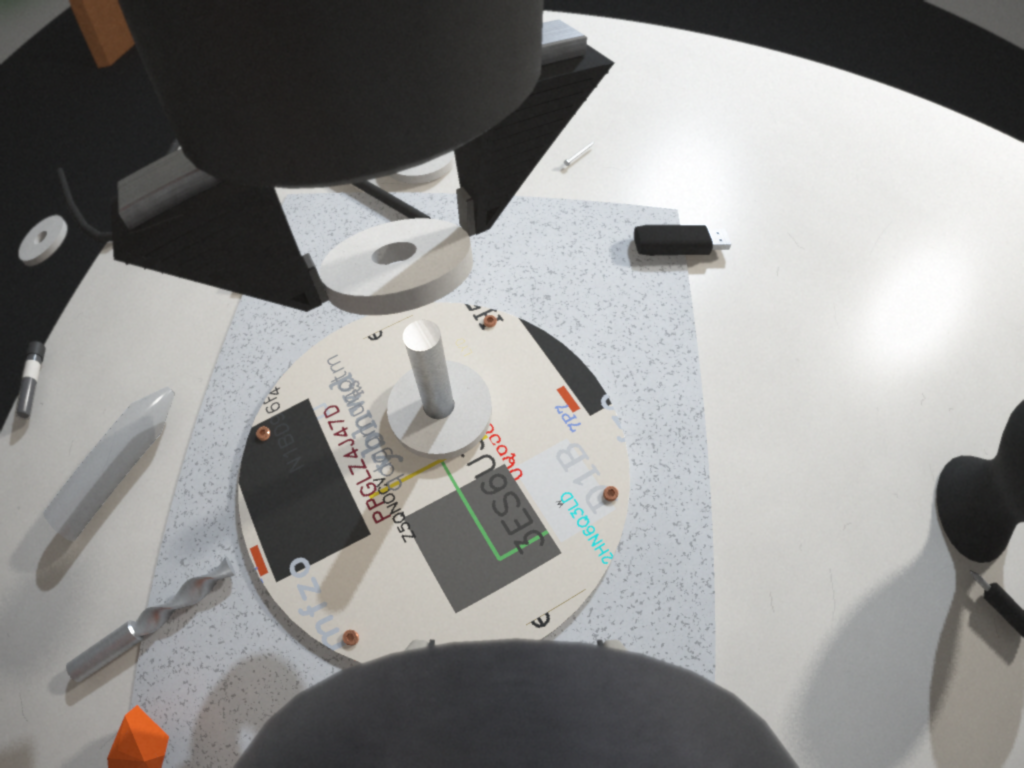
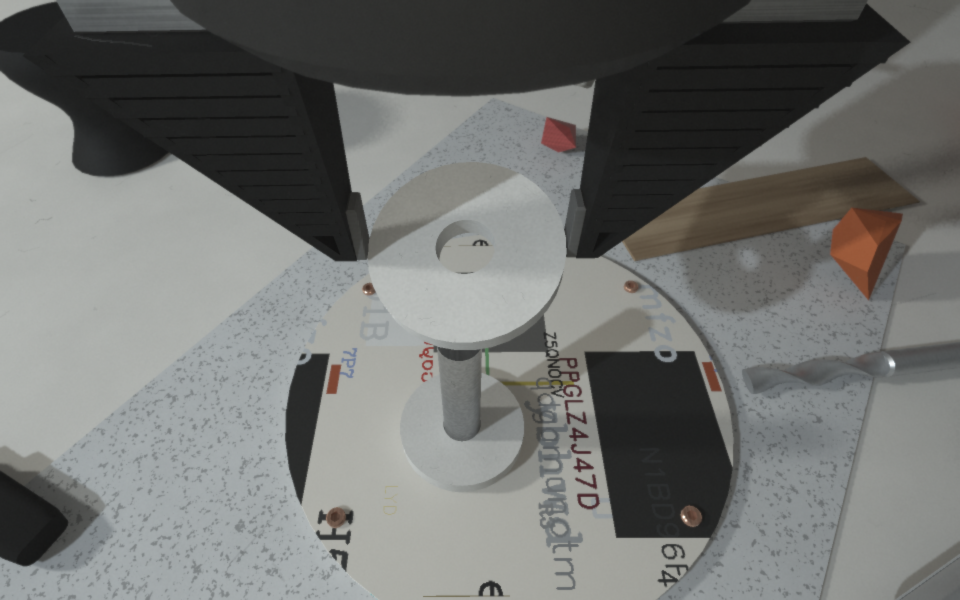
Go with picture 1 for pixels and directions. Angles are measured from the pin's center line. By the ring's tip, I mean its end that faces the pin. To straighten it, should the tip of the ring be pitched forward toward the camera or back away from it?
The tip should be pitched back away from the camera.

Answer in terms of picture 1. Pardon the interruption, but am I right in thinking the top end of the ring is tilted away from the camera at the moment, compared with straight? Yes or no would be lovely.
Yes

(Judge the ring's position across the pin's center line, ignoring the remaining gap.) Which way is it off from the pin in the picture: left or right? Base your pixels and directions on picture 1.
Left
